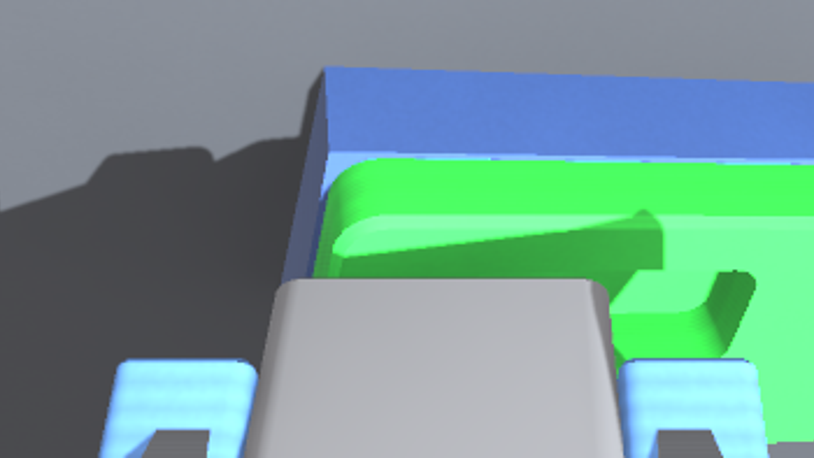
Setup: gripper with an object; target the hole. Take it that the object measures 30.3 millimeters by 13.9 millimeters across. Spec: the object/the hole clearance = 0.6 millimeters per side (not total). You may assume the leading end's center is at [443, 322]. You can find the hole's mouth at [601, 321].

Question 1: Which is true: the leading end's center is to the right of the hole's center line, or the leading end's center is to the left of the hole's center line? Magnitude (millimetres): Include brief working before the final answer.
Leading end at [443, 322], hole at [601, 321]
Gap along the axis ≈ 4.0 mm
Pushed straight in, it lands at [438, 286]
Its miss has a component of 152.1 px to the left
Scale that way ≈ 10.14 px/mm
Offset = 152.1 / 10.14 = 15.0 mm
Answer: left, 15.0 mm

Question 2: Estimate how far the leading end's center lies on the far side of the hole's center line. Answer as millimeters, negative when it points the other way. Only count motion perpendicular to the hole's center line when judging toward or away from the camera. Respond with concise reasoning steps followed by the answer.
Leading end at [443, 322], hole at [601, 321]
Gap along the axis ≈ 4.0 mm
Pushed straight in, it lands at [438, 286]
Its miss has a component of 74.2 px nearer to the camera
Scale that way ≈ 6.44 px/mm
Offset = 74.2 / 6.44 = 11.5 mm
Answer: -11.5

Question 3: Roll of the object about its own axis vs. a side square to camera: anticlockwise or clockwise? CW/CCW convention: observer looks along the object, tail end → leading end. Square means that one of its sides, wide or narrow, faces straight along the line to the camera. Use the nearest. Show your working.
Across its leading end, its midline runs from [291, 322] to [596, 322]
Square to the camera, that would run from [290, 316] to [595, 328]
So it's rolled about 3° anticlockwise
Answer: anticlockwise

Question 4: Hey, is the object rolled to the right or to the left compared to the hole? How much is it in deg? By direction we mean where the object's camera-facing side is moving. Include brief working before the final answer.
Across its leading end, its midline runs from [291, 322] to [596, 322]
Matched to the hole, that would run from [291, 301] to [592, 343]
So it's rolled about 12° to the left
Answer: left, 12 degrees

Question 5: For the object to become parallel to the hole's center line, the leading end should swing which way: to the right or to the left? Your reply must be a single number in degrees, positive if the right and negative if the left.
-10

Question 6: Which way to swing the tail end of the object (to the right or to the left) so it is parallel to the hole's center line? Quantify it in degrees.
right, 10 degrees

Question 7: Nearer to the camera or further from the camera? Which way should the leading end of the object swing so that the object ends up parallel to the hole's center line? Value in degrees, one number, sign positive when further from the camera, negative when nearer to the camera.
-4

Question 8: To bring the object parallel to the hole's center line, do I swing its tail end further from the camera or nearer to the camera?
further
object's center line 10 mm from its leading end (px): [438, 422]
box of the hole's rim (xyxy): [437, 269, 764, 373]
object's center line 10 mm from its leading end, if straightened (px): [459, 423]
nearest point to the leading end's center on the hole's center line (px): [611, 356]
